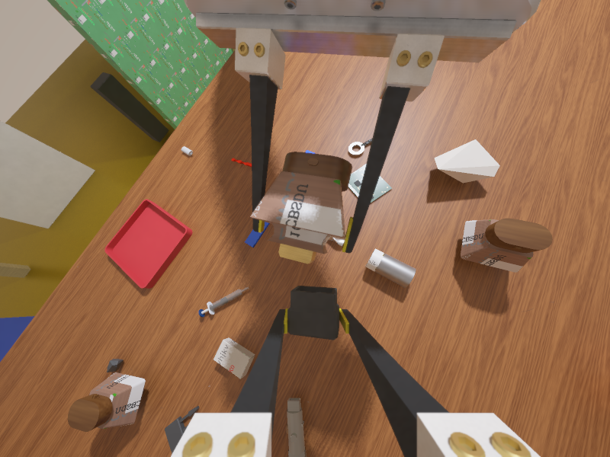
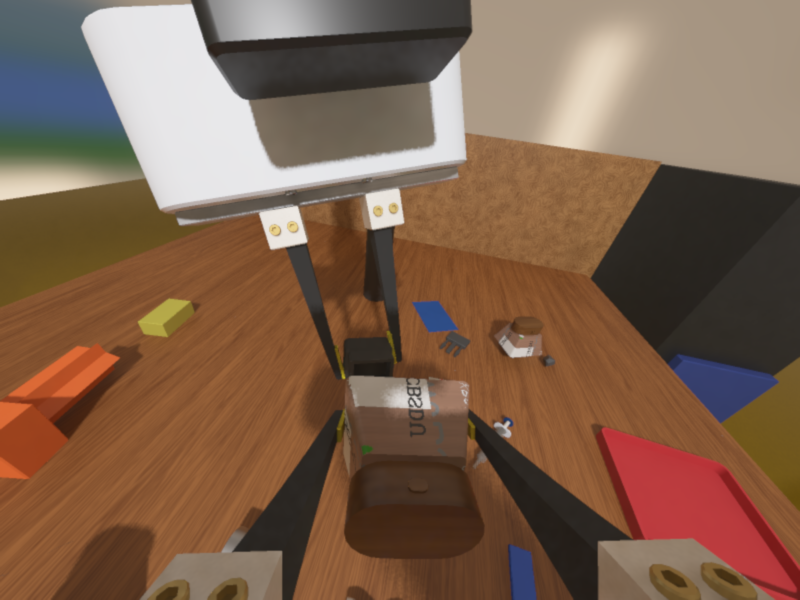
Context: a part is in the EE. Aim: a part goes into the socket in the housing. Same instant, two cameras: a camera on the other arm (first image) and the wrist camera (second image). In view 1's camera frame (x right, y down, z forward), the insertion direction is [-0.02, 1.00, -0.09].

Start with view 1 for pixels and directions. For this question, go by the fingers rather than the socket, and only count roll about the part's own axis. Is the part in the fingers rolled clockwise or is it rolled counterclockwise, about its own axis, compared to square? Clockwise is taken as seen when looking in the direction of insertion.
Clockwise
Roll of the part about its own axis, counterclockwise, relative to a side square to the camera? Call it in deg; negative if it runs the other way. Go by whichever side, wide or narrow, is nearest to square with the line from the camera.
-13
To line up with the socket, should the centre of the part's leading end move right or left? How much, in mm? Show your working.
Tip at [296, 259], socket at [314, 289]
Gap along the axis ≈ 17.3 mm
Pushed straight in, it lands at [295, 287]
Its miss has a component of 19.1 px left
Scale that way ≈ 1.63 px/mm
Offset = 19.1 / 1.63 = 11.7 mm
Answer: 11.7 mm right
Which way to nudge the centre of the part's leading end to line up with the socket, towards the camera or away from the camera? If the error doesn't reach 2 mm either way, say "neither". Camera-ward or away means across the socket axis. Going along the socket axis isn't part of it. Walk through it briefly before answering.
View 1: tip at [296, 259], socket at [314, 289]
View 2: tip at [400, 394], socket at [371, 373]
Let g be the gap along the axis, d the offset away from view 1's camera, and s the offset to the right in view 1
s ≈ -11.7 mm
In view 1 it looks 17.5 mm out along the axis: 0.98 g + 0.19 d + 0.01 s = 17.5
In view 2 it looks 14.5 mm out along the axis: 0.62 g + 0.78 d - 0.08 s = 14.5
Solving: g = 17.3 mm, d = 3.7 mm
Answer: Towards
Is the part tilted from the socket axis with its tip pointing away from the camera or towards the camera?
Away
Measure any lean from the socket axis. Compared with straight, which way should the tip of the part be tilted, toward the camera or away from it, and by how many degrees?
Toward the camera, 3°
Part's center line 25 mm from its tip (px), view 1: [305, 221]
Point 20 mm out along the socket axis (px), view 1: [315, 255]
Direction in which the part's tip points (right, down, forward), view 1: [-0.22, 0.98, -0.02]
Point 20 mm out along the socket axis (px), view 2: [379, 398]
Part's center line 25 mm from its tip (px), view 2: [404, 432]
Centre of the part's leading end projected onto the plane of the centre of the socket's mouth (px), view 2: [392, 374]
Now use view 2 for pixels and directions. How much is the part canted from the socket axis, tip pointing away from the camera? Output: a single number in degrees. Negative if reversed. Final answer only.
5
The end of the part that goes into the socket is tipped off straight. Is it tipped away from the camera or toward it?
away
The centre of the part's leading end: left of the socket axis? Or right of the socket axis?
Right
